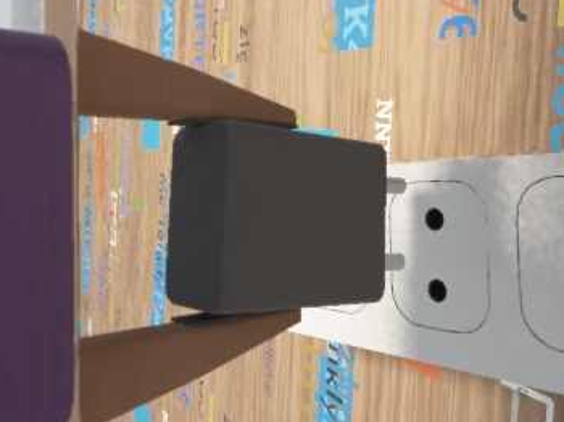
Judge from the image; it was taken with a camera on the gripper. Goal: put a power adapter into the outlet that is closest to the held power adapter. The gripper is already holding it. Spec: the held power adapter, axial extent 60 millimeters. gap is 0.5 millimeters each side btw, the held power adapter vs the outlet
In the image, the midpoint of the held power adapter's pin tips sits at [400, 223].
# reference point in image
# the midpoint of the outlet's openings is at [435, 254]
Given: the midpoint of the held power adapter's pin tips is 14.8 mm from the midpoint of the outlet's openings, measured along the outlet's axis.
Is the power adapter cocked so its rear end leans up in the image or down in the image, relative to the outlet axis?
up
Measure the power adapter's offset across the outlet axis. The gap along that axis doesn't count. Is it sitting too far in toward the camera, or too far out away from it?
Too far in toward the camera
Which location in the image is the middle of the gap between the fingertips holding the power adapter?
[288, 215]
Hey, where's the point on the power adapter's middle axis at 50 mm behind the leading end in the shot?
[238, 216]
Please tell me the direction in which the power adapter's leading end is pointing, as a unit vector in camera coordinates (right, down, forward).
[0.77, 0.09, 0.63]
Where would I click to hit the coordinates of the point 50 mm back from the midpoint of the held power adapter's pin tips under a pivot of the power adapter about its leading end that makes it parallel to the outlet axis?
[239, 236]
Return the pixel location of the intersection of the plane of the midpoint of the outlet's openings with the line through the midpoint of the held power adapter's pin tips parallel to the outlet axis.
[436, 220]
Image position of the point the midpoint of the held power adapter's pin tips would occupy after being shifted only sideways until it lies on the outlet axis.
[400, 259]
